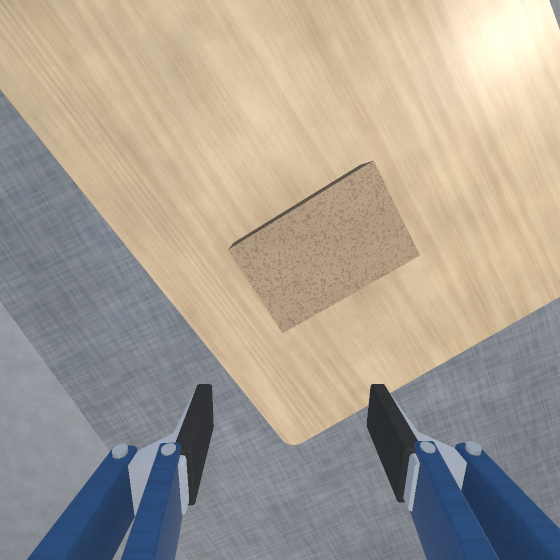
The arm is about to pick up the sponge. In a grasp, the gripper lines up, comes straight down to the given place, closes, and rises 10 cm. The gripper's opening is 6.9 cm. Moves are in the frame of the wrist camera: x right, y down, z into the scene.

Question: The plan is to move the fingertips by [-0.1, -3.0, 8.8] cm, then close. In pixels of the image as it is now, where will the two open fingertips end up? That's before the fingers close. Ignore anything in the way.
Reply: [237, 316] and [333, 316]

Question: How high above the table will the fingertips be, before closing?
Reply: 1.8 cm

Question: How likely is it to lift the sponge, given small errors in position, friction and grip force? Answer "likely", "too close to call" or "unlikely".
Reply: unlikely
